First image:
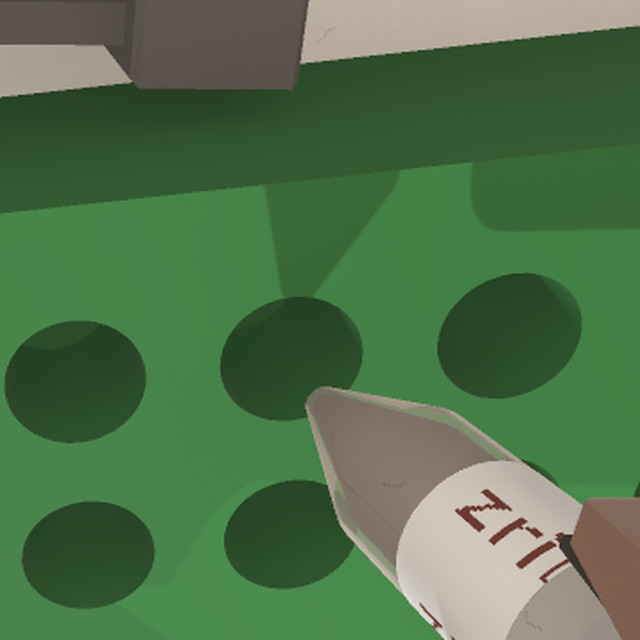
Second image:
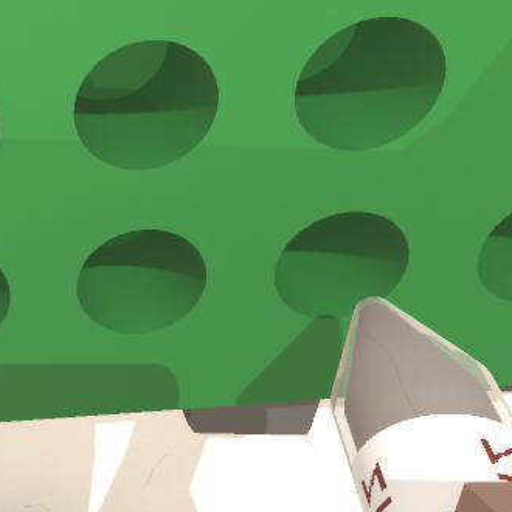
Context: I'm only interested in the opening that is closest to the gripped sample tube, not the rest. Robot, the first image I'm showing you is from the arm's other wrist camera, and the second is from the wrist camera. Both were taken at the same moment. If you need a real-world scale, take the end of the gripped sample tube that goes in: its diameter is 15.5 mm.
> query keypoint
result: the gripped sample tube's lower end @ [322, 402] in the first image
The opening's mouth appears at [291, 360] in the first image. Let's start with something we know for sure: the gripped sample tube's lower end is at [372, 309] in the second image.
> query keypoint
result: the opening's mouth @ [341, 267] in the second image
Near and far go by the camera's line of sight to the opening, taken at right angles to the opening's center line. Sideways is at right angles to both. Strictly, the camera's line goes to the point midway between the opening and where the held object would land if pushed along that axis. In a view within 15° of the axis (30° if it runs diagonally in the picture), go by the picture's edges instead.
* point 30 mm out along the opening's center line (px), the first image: [422, 553]
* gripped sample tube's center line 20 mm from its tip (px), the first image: [455, 521]
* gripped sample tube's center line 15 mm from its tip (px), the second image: [414, 408]
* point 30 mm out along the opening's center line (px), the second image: [487, 452]
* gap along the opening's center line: 8.4 mm
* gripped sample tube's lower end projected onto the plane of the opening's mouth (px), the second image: [339, 267]
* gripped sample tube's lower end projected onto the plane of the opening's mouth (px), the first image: [292, 359]
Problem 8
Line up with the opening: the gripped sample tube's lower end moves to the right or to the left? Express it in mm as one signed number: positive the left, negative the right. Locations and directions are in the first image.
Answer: 0.2
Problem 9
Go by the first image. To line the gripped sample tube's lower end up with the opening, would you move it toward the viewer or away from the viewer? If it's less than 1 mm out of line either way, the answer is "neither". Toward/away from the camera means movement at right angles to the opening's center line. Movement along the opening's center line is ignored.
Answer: neither
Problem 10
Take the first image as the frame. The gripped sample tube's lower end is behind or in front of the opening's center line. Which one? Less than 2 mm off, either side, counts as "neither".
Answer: neither
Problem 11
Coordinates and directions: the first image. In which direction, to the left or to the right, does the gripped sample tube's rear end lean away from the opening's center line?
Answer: right
